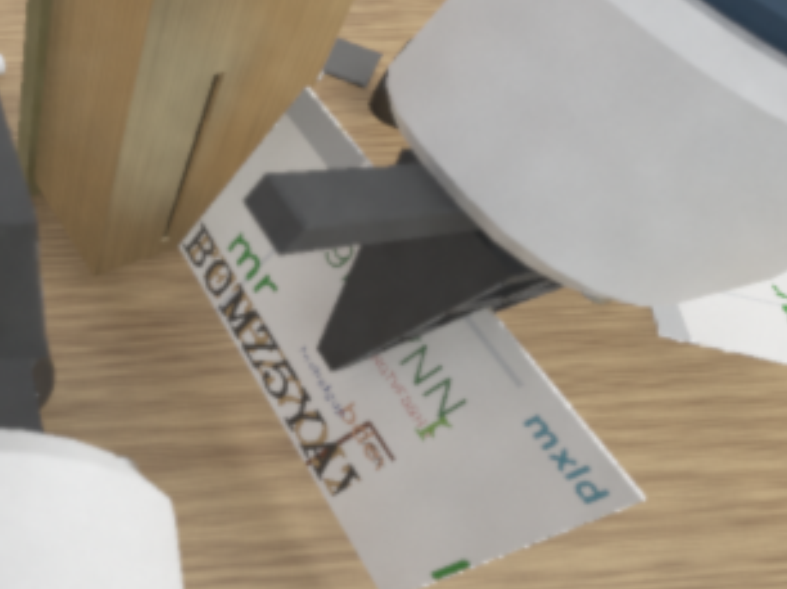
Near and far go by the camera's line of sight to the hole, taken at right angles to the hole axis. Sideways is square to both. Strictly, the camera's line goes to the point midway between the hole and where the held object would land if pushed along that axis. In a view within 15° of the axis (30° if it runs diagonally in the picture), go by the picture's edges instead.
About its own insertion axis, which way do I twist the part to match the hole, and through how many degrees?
Counterclockwise, through 16 degrees.
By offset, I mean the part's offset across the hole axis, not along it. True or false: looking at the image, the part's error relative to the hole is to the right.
True
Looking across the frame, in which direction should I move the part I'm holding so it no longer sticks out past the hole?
To the left.
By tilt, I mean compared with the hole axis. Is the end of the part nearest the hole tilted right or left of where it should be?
right
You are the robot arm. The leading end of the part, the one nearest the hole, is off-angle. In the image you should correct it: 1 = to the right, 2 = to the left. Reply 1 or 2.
2
